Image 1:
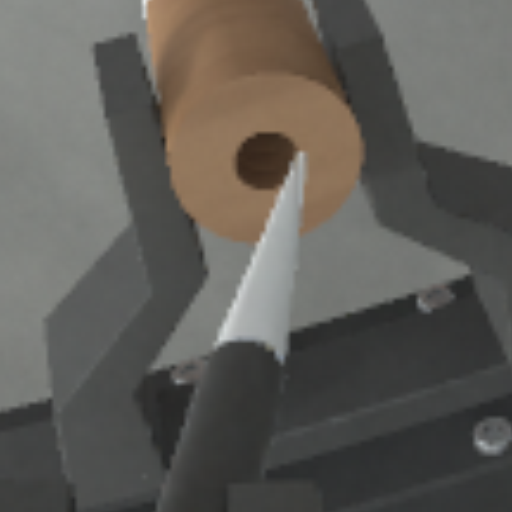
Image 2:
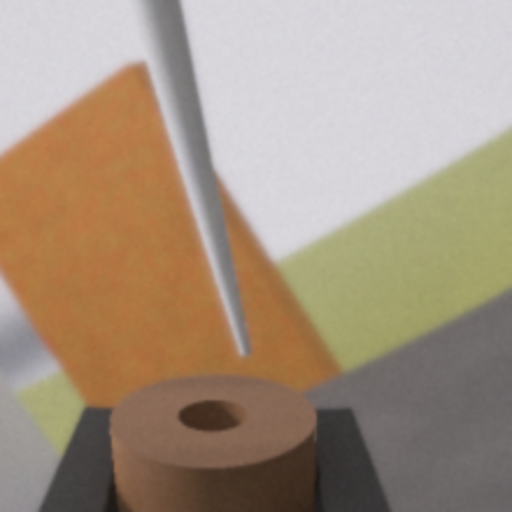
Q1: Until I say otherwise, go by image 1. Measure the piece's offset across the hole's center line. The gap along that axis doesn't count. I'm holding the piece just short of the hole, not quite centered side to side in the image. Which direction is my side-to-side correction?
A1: Leftward.

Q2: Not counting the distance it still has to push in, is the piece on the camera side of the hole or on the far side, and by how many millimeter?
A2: On the camera side, 2.2 mm.

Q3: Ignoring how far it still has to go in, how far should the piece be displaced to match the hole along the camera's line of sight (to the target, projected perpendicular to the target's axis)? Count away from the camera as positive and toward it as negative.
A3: +2.2 mm

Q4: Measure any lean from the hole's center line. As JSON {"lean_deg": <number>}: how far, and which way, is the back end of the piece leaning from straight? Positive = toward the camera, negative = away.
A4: {"lean_deg": 8}

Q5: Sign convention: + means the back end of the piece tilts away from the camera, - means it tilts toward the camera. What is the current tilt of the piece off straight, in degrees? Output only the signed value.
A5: -8

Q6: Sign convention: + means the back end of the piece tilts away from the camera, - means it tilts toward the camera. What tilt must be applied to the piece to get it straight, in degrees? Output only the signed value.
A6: +8

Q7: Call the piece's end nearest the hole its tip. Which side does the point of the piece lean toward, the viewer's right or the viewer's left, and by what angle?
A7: The viewer's right, 13°

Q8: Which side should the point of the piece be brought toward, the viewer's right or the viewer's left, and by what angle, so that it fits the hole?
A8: The viewer's left, 13°
